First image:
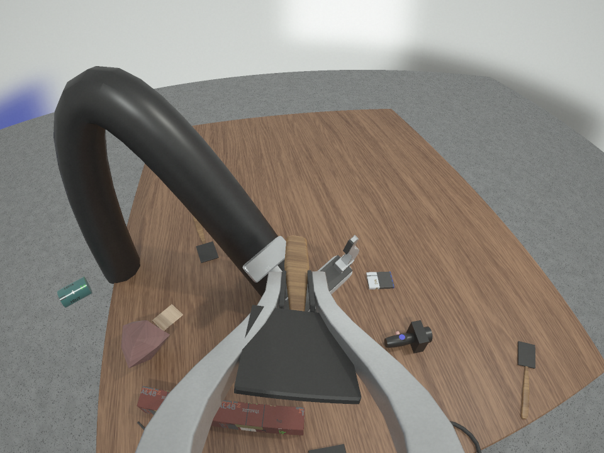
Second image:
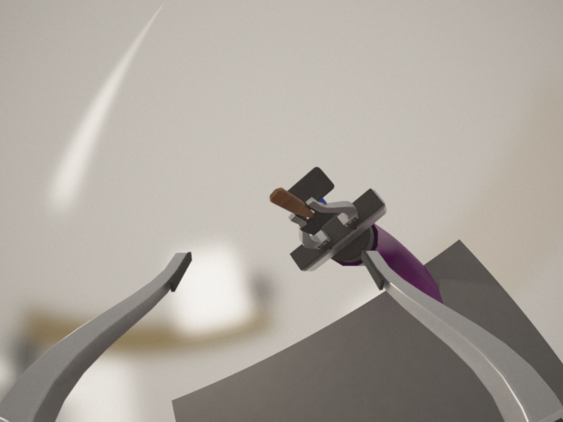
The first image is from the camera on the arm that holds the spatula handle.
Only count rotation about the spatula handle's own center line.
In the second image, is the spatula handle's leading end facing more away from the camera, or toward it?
Toward
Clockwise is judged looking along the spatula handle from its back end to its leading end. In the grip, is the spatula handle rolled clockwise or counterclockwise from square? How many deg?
Clockwise, 8°
